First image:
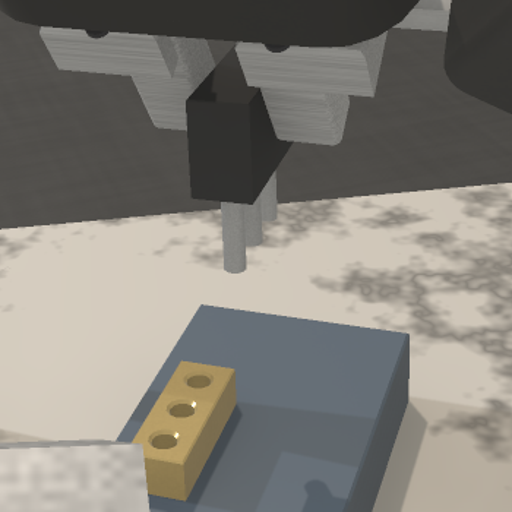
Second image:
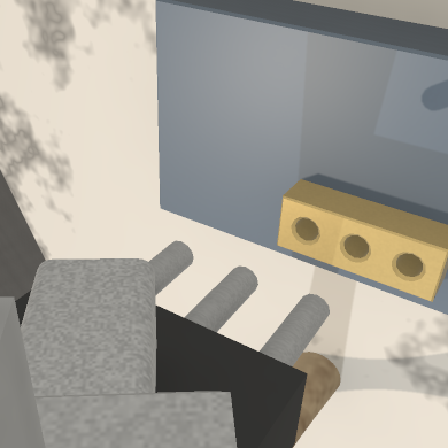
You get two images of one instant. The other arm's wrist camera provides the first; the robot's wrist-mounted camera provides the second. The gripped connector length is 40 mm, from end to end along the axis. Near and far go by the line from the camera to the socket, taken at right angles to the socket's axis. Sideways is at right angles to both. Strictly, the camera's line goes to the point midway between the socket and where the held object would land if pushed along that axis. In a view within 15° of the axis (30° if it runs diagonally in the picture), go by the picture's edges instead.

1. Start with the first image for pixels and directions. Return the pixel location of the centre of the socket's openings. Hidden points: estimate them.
(182, 408)

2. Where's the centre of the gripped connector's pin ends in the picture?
(251, 241)

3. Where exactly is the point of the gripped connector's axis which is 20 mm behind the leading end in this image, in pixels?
(248, 157)

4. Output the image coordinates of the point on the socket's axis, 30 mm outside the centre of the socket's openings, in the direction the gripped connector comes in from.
(175, 293)

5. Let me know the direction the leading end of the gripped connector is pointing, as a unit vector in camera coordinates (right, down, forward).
[0.06, 0.93, 0.35]

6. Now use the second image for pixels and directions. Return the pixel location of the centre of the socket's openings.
(355, 248)

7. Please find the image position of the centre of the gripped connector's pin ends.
(244, 279)

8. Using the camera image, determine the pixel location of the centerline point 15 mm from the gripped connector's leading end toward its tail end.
(191, 334)

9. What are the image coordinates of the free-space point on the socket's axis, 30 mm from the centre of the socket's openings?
(296, 325)

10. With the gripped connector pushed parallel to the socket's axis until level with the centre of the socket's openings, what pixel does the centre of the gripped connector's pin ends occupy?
(344, 175)

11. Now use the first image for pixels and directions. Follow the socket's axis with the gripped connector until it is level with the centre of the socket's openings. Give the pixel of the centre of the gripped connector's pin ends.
(257, 406)

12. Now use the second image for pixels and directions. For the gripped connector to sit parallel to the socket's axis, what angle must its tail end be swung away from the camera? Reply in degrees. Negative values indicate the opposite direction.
-1

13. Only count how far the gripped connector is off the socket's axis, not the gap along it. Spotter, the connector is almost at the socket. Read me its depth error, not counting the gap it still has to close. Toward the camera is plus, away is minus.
+12.5 mm
